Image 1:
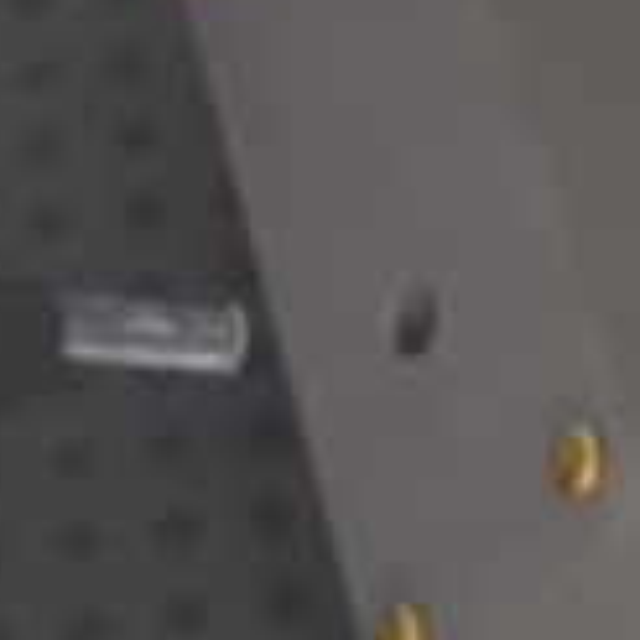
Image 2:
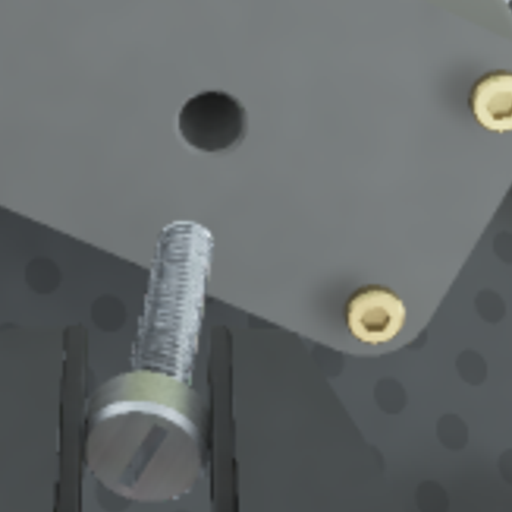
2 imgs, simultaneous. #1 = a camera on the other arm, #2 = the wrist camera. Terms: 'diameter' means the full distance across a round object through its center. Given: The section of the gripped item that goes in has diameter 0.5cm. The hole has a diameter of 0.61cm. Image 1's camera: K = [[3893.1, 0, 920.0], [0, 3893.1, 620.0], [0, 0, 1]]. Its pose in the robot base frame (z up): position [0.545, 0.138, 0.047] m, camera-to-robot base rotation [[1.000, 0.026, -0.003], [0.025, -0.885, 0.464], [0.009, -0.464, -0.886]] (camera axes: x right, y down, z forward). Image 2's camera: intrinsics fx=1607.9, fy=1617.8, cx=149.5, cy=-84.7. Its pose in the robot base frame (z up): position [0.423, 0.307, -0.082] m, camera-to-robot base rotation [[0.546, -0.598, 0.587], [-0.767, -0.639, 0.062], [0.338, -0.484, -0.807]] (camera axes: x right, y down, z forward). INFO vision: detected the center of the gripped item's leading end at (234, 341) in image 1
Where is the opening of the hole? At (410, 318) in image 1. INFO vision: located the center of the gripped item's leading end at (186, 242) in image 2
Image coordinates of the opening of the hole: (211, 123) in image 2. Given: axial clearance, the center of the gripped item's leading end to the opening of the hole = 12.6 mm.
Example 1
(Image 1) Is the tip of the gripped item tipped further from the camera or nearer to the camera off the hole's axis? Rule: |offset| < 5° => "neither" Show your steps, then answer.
If it were straight, the gripped item would be seen about 59° from end-on
It's seen about 69° from end-on
Its back end leans 69 - 59 = 10° further from the camera, so its tip points nearer to the camera
Final answer: nearer
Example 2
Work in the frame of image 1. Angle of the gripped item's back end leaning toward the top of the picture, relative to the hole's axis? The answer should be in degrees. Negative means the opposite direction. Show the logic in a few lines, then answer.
Tip at (234, 341)
10 mm back along its center line: (109, 329)
If it were straight, that would be at (120, 323)
The difference has a component of 7.3 px toward the bottom of the picture
At about 13.24 px/mm, that's 7.3 / 13.24 = 0.6 mm
Its back end leans asin(0.6 / 10) = 3° that way, so its tip points toward the top of the picture
Final answer: -3
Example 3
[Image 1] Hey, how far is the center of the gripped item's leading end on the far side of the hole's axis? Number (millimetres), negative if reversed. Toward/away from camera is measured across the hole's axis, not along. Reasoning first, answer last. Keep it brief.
Image 1: tip at (234, 341), hole at (410, 318)
Image 2: tip at (186, 242), hole at (211, 123)
Let g be the gap along the axis, d the offset away from image 1's camera, and s the offset downward in image 1
s ≈ 3.9 mm
In image 1 it looks 13.0 mm out along the axis: 0.83 g + 0.55 d = 13.0
In image 2 it looks -3.0 mm across the axis (right is positive): -0.94 d + 0.33 s = -3.0
Solving: g = 12.6 mm, d = 4.6 mm
Final answer: 4.6
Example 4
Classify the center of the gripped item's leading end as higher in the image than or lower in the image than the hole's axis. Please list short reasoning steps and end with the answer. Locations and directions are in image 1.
Tip at (234, 341), hole at (410, 318)
Gap along the axis ≈ 12.6 mm
Pushed straight in, it lands at (371, 362)
Its miss has a component of 49.6 px toward the bottom of the picture
Scale that way ≈ 12.71 px/mm
Offset = 49.6 / 12.71 = 3.9 mm
Final answer: lower
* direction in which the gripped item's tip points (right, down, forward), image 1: [0.85, 0.05, 0.52]
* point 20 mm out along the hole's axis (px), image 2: (219, 227)
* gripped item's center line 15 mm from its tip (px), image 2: (163, 356)
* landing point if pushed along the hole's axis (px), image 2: (183, 176)
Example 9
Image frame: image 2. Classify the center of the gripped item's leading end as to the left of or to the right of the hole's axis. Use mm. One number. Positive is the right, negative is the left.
-2.9
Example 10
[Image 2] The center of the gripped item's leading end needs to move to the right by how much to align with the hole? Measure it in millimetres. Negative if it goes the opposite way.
2.9
